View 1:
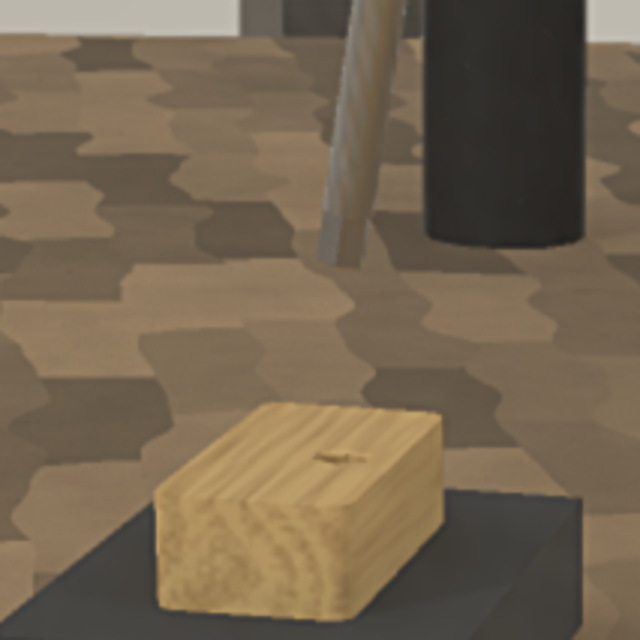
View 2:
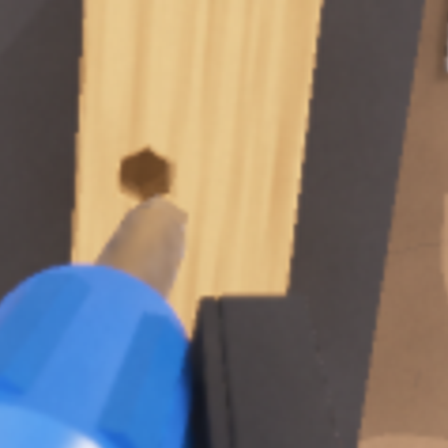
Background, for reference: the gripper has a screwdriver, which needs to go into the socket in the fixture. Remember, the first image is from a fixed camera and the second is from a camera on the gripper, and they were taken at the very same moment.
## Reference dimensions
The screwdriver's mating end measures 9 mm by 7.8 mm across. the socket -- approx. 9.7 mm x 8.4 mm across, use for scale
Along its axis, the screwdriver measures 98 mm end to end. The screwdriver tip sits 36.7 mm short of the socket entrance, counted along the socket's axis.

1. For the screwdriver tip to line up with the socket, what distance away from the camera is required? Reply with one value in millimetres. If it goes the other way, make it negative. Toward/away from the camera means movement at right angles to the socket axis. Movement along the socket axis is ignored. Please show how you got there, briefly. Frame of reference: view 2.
View 2: leading end at (157, 227), socket at (145, 178)
View 1: leading end at (340, 262), socket at (342, 456)
Let g be the gap along the axis, d the offset away from view 2's camera, and s the offset to the right in view 2
s ≈ 0.0 mm
In view 2 it looks 6.6 mm out along the axis: 0.31 g + 0.95 d = 6.6
In view 1 it looks 34.5 mm out along the axis: 0.97 g + 0.24 d - 0.01 s = 34.5
Solving: g = 36.8 mm, d = -5.1 mm
Answer: 5.1

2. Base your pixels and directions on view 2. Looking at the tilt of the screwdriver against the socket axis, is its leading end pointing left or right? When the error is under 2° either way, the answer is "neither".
right

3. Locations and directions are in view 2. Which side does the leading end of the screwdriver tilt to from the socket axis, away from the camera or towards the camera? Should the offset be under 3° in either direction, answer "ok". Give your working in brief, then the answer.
Leading end at (157, 227)
50 mm back along its center line: (103, 335)
If it were straight, that would be at (203, 407)
The difference has a component of 87.0 px towards the camera
At about 9.72 px/mm, that's 87.0 / 9.72 = 9.0 mm
Its back end leans asin(9.0 / 50) = 10° that way, so its leading end points away from the camera
Answer: away
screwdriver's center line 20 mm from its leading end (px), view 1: (356, 157)
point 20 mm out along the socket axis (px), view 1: (340, 349)
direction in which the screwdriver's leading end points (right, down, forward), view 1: [-0.24, 0.86, 0.45]
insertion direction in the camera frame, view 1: [-0.05, 0.94, 0.33]
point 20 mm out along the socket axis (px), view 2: (155, 220)
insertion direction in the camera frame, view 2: [0.00, -0.37, 0.93]
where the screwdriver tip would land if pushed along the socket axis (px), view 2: (138, 150)
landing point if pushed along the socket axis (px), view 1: (343, 463)
